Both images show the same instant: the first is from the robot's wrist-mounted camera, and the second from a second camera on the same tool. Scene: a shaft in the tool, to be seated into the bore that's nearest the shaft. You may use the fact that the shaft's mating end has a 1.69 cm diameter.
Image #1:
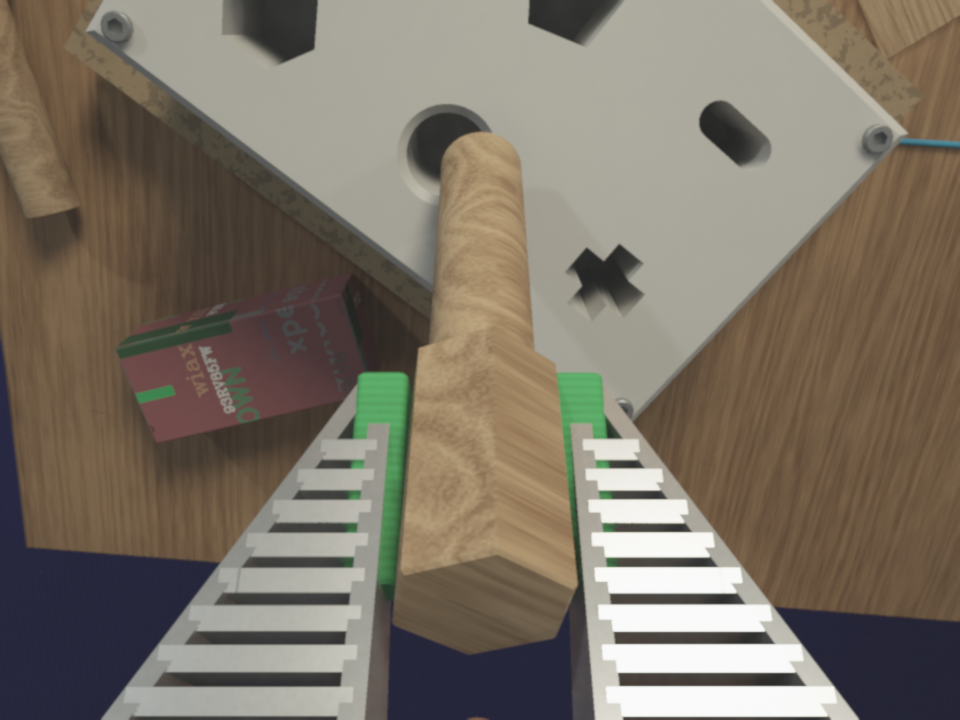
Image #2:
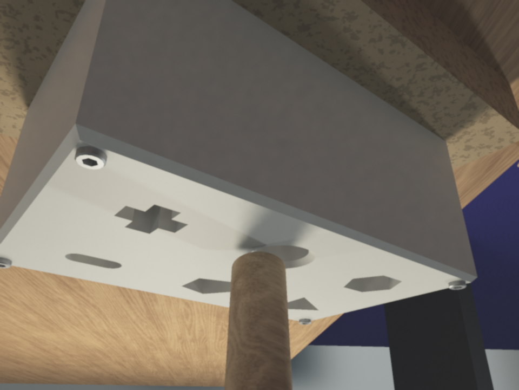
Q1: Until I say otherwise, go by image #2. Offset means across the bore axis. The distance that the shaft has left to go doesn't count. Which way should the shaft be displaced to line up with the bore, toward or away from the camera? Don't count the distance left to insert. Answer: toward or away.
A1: away

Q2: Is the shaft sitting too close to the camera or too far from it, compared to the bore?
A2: Too close

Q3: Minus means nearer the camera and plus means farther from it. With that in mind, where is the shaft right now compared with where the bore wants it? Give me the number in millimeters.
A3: -2 mm

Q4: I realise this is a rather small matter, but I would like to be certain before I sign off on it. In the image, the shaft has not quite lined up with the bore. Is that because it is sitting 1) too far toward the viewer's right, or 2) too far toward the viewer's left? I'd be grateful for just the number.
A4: 2

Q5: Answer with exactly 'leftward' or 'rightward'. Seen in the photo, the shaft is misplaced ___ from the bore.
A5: leftward

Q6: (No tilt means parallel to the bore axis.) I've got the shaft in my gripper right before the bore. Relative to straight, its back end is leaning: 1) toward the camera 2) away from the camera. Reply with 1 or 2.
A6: 1

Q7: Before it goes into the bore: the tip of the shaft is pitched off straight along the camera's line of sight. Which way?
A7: Away from the lens
